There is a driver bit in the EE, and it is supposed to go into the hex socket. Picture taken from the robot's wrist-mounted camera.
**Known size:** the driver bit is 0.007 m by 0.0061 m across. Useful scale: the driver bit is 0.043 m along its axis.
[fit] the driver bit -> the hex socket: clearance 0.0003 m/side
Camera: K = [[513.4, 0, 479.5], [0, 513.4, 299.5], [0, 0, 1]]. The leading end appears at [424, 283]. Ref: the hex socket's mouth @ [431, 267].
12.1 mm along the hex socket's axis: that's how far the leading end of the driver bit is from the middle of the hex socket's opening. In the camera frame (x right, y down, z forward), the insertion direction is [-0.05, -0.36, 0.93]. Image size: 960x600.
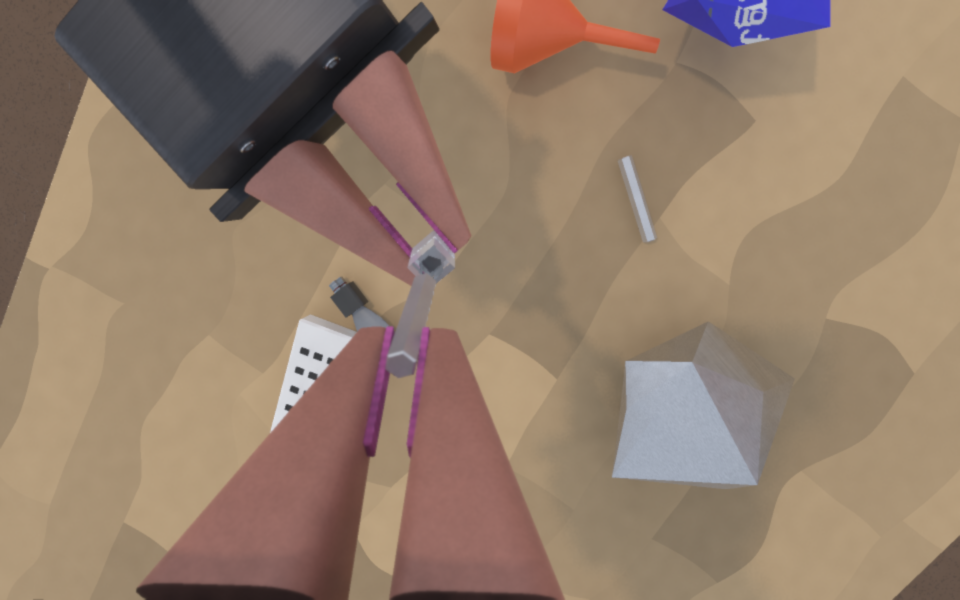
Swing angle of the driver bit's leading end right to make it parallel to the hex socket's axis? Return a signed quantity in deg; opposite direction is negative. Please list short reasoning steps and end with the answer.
Leading end at [424, 283]
30 mm back along its center line: [409, 335]
If it were straight, that would be at [418, 327]
The difference has a component of 7.5 px left
At about 4.42 px/mm, that's 7.5 / 4.42 = 1.7 mm
Its back end leans asin(1.7 / 30) = 3° that way, so its leading end points right
So: -3
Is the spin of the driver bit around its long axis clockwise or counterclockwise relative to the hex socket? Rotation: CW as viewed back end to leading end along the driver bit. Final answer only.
clockwise
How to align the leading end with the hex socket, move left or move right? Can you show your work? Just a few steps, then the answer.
Leading end at [424, 283], hex socket at [431, 267]
Gap along the axis ≈ 12.1 mm
Pushed straight in, it lands at [426, 270]
Its miss has a component of 4.1 px left
Scale that way ≈ 3.32 px/mm
Offset = 4.1 / 3.32 = 1.2 mm
So: right
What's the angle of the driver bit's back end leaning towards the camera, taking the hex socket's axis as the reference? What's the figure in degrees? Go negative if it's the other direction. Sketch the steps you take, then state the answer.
Leading end at [424, 283]
30 mm back along its center line: [409, 335]
If it were straight, that would be at [418, 327]
The difference has a component of 10.3 px farther from the camera
At about 4.0 px/mm, that's 10.3 / 4.0 = 2.6 mm
Its back end leans asin(2.6 / 30) = 5° that way, so its leading end points closer to the camera
So: -5
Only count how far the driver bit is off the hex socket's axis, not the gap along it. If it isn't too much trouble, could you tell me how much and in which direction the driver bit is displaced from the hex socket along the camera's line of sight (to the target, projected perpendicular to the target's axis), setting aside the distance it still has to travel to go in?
1.1 mm away from the camera
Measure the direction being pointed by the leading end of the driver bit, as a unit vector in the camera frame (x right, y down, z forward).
[0.02, -0.43, 0.90]
